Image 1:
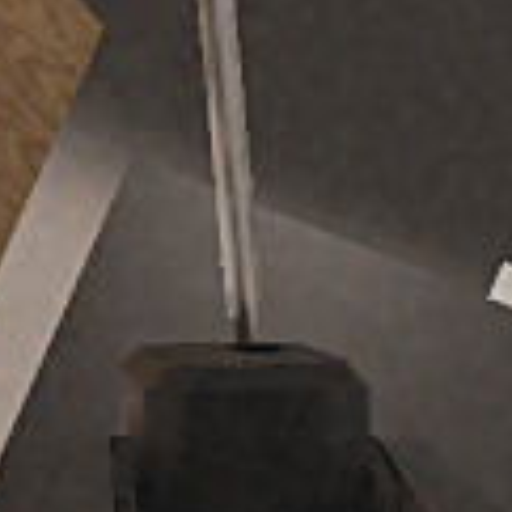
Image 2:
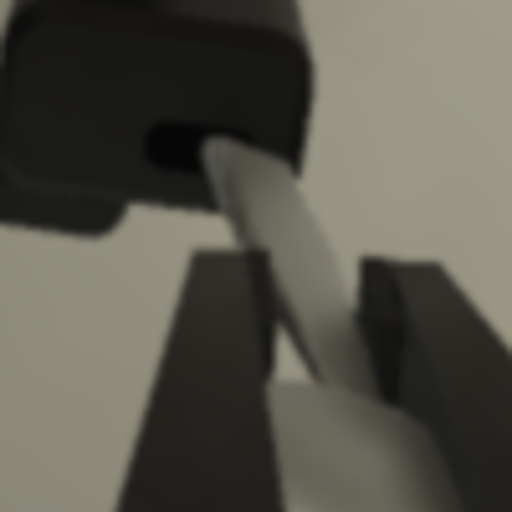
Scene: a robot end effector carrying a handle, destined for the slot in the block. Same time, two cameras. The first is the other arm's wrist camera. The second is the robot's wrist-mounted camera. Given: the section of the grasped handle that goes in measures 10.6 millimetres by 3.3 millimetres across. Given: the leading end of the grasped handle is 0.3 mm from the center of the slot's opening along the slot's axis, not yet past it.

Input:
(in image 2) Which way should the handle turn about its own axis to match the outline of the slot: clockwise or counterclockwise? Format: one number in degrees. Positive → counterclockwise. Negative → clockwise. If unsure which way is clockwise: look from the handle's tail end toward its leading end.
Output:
+15
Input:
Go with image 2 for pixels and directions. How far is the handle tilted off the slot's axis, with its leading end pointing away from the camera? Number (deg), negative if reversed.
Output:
+4
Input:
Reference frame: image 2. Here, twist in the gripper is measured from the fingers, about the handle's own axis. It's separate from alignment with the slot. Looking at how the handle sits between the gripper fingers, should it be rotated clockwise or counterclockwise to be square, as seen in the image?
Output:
Counterclockwise
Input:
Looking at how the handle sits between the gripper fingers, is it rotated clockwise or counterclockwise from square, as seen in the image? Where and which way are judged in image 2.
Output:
Clockwise
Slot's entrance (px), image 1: [256, 348]
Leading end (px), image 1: [248, 342]
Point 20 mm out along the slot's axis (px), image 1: [255, 166]
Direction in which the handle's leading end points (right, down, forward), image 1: [0.09, 1.00, -0.01]
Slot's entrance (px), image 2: [200, 149]
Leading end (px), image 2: [243, 155]
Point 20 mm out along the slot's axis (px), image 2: [203, 206]
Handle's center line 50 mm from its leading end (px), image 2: [300, 283]
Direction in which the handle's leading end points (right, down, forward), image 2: [-0.04, -0.19, 0.98]
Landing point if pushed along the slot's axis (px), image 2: [243, 154]
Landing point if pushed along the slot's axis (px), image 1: [248, 345]
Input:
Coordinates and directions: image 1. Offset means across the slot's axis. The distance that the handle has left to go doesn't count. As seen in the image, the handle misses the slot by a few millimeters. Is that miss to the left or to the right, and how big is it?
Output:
To the left, 1 mm
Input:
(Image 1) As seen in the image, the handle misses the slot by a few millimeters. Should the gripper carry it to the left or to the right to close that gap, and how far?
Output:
To the right, 1 mm
